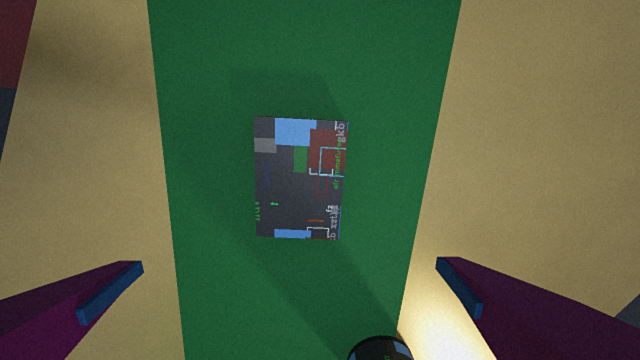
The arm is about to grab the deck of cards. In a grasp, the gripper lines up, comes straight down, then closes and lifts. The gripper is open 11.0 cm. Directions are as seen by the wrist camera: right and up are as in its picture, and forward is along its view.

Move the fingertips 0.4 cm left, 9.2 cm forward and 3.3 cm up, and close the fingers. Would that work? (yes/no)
yes

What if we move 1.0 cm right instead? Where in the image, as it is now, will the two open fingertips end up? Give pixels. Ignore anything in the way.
(169, 265) and (460, 262)

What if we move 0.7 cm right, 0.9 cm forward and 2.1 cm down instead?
(176, 309) and (440, 305)

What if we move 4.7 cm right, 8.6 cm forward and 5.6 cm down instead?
(293, 298) and (441, 296)

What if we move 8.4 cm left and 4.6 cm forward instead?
(56, 236) and (250, 234)
